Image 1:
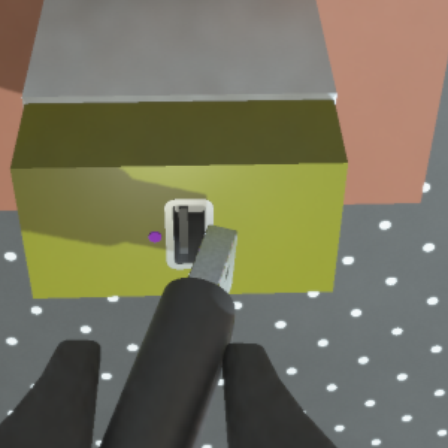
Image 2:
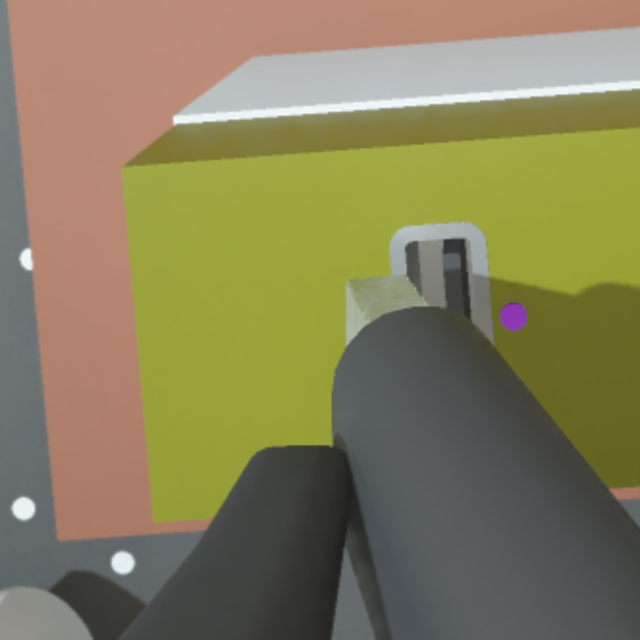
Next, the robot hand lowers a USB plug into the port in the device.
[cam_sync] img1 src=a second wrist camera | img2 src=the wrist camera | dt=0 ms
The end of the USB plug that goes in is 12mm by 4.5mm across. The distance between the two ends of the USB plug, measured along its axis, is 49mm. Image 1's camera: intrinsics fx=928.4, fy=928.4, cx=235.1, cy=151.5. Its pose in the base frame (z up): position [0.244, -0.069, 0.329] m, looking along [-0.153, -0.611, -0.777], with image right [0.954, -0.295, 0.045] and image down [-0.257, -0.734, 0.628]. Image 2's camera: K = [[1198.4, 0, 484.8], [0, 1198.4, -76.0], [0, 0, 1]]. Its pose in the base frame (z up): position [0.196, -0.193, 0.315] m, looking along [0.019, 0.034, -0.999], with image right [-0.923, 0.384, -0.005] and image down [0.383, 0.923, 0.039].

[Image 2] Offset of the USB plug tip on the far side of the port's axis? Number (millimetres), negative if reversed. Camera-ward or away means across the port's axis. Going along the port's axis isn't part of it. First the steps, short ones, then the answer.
Image 2: tip at (377, 359), port at (443, 320)
Image 1: tip at (220, 254), port at (189, 235)
Let g be the gap along the axis, d the offset away from image 2's camera, and s the offset to the right in image 2
s ≈ -4.3 mm
In image 2 it looks 3.1 mm out along the axis: 0.35 g + 0.93 d + 0.06 s = 3.1
In image 1 it looks 3.0 mm out along the axis: 0.7 g - 0.7 d - 0.17 s = 3.0
Solving: g = 5.0 mm, d = 1.7 mm
Final answer: 1.7
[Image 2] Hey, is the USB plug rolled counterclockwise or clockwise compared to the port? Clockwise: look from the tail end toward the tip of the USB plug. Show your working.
Across its tip, its midline runs from (346, 362) to (408, 355)
Matched to the port, that would run from (346, 365) to (408, 353)
So it's rolled about 4° clockwise
Final answer: Clockwise
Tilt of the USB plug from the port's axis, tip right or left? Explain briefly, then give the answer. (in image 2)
Tip at (377, 359)
30 mm back along its center line: (497, 589)
If it were straight, that would be at (315, 618)
The difference has a component of 174.7 px right
At about 21.33 px/mm, that's 174.7 / 21.33 = 8.2 mm
Its tail end leans asin(8.2 / 30) = 16° that way, so its tip points left
Final answer: Left
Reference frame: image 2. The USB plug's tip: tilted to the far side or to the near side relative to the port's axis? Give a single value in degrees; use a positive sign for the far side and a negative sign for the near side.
4
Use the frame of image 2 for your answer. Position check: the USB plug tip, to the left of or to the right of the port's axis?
Left
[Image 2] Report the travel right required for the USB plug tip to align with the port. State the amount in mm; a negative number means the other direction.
4.3
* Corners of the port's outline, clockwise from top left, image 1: (172, 205), (205, 204), (205, 263), (174, 263)
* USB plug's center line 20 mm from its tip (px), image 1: (182, 358)
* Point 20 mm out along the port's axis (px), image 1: (190, 337)
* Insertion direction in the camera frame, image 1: [-0.05, -0.63, 0.78]
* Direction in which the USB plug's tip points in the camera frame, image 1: [0.24, -0.61, 0.76]
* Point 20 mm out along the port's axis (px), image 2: (430, 445)
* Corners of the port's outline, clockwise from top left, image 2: (404, 241), (469, 236), (482, 398), (417, 403)
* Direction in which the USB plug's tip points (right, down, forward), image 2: [-0.28, -0.01, 0.96]
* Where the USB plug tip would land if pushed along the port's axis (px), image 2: (383, 332)
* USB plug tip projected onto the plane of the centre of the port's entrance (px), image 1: (219, 231)
